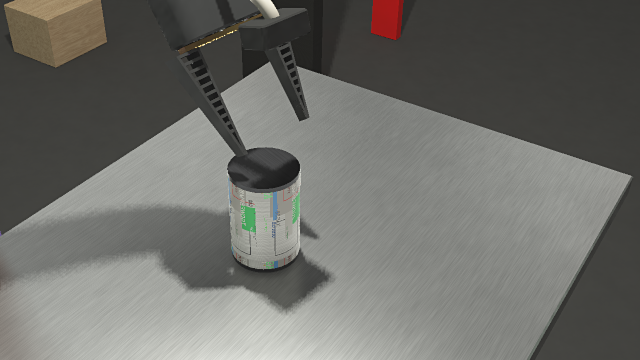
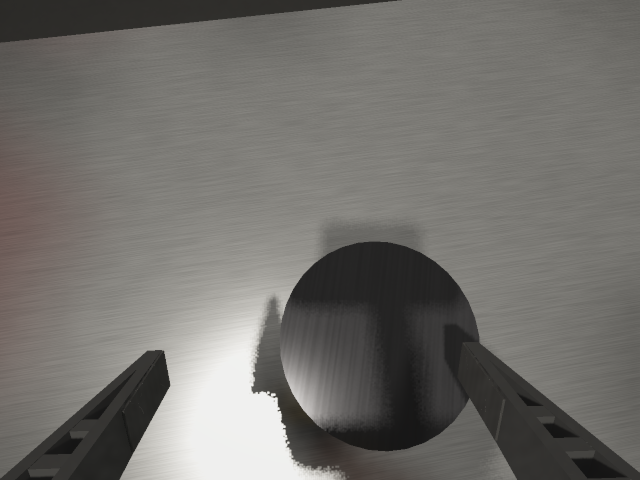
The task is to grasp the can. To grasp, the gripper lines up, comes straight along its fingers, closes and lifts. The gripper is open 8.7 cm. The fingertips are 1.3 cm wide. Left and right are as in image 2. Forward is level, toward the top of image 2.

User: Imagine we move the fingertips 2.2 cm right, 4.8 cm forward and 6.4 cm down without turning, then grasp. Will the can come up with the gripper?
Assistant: Yes
